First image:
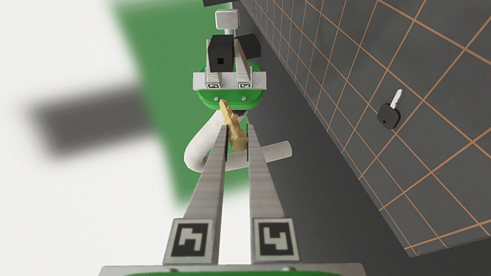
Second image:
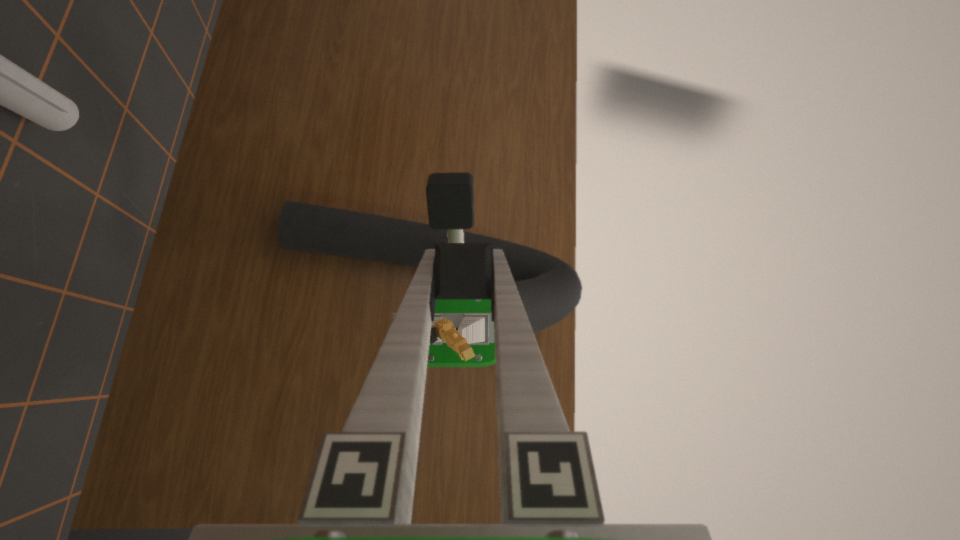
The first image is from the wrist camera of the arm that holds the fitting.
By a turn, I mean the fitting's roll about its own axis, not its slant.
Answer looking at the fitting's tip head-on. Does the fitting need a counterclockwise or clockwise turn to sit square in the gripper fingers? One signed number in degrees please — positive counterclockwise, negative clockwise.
-23
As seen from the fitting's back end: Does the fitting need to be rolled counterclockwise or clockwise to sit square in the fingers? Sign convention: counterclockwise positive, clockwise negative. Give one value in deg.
23
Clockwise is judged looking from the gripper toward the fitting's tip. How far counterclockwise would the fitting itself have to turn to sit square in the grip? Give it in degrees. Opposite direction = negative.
23
